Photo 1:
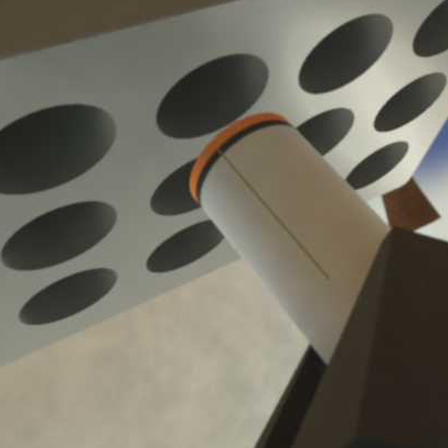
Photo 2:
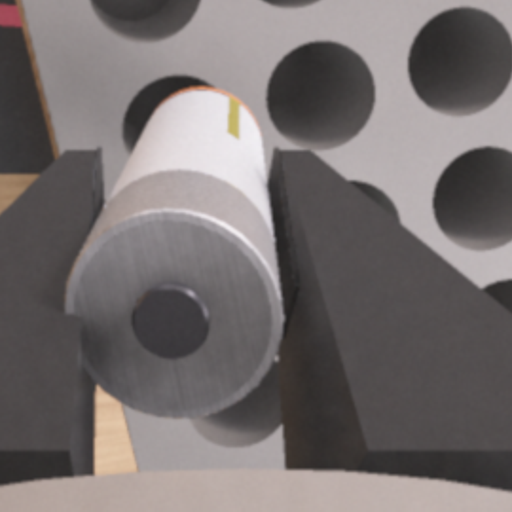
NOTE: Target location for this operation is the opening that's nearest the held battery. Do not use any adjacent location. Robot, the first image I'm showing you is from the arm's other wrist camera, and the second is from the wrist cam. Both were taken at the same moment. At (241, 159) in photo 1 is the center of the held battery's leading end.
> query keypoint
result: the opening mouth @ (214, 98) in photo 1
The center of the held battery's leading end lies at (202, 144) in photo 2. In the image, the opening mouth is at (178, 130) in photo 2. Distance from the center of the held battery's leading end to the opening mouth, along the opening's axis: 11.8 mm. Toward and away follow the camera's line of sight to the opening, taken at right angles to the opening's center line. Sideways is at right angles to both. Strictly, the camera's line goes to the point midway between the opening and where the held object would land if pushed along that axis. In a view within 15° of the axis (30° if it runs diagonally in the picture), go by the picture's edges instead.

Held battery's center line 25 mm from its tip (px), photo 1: (328, 259)
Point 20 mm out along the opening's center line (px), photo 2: (192, 157)
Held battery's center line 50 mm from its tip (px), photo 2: (184, 242)
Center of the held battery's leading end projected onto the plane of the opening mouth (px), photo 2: (193, 129)
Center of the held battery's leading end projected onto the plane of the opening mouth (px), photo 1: (209, 109)
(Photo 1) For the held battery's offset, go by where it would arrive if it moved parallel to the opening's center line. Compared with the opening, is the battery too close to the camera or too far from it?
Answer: Too far
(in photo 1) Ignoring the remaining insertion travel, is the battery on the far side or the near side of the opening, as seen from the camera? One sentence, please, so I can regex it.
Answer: It is on the far side.
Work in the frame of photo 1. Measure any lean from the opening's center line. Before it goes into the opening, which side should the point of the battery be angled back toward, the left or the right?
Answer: It should be angled back toward the right.
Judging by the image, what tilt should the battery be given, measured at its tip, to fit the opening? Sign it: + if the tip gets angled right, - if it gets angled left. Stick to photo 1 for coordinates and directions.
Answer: 7°
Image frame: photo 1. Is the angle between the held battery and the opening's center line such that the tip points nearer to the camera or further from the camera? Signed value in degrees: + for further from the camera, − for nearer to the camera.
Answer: 9
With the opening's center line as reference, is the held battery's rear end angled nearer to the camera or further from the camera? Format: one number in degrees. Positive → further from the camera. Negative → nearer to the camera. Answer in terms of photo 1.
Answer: -9
